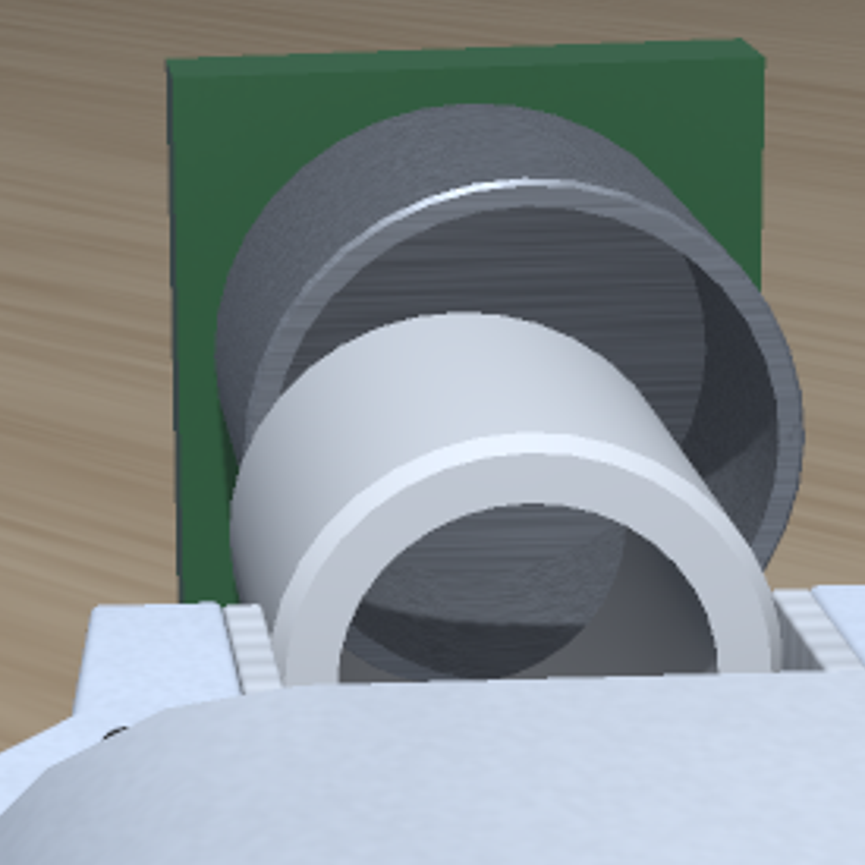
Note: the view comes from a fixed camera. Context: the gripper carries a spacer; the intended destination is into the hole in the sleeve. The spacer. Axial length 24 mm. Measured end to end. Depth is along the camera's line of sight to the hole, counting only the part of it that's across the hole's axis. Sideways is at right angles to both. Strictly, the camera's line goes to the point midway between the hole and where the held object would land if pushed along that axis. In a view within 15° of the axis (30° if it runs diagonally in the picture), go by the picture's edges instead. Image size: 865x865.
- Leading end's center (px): [457, 529]
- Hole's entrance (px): [524, 449]
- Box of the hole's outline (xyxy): [273, 208, 777, 682]
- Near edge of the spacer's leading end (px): [358, 337]
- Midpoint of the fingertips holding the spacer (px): [514, 663]
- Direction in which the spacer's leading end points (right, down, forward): [0.03, -0.20, 0.98]
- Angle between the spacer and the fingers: 0°
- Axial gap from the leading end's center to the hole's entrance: 10.2 mm
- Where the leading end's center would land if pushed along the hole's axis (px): [432, 475]
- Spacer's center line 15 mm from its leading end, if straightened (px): [498, 620]
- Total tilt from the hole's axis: 0°
